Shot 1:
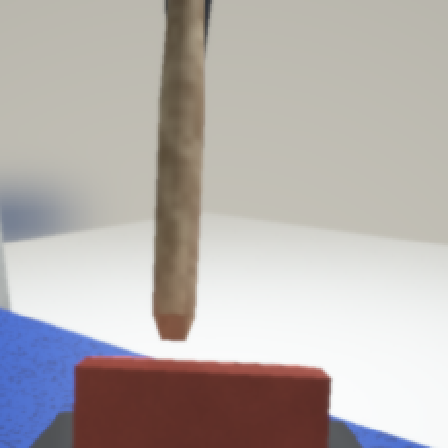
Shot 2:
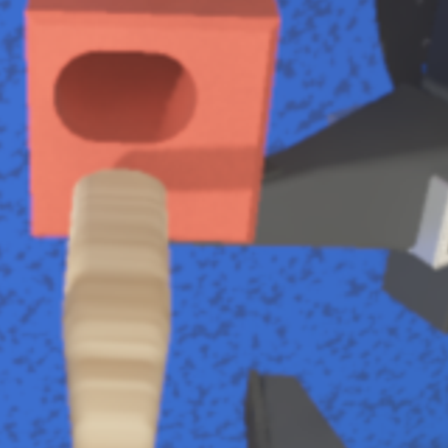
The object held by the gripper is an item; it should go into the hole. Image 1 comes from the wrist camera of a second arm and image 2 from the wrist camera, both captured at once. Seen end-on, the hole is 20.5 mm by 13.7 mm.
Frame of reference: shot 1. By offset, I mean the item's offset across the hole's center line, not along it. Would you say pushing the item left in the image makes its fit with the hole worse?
Yes
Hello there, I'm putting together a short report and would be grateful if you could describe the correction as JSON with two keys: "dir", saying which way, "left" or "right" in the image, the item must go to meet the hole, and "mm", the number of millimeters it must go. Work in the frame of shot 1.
{"dir": "right", "mm": 11.5}
